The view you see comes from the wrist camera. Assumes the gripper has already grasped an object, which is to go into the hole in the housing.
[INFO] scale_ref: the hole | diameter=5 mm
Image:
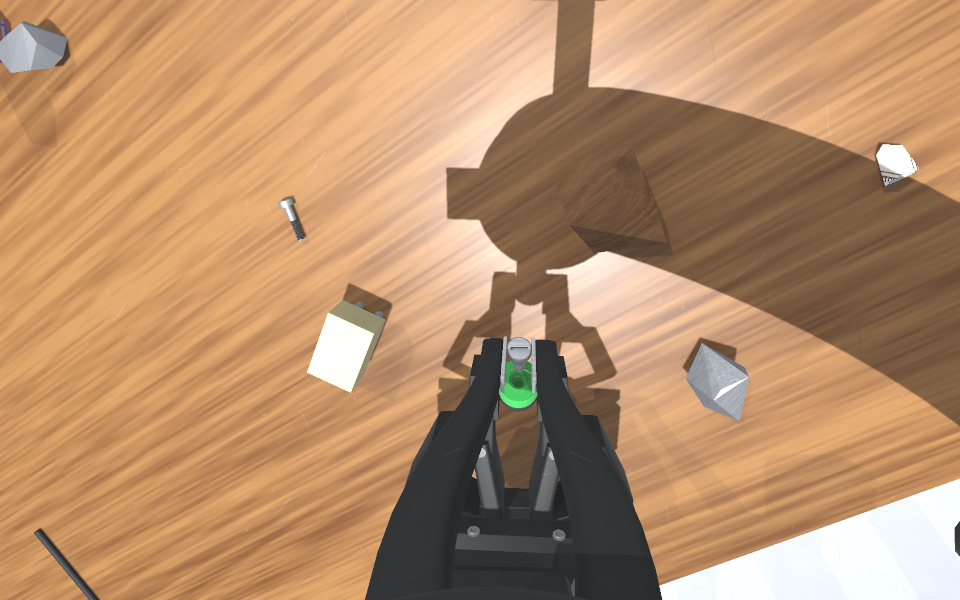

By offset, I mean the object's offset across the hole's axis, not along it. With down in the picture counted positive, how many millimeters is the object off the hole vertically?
-2 mm
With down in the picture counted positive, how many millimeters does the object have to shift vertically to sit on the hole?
2 mm
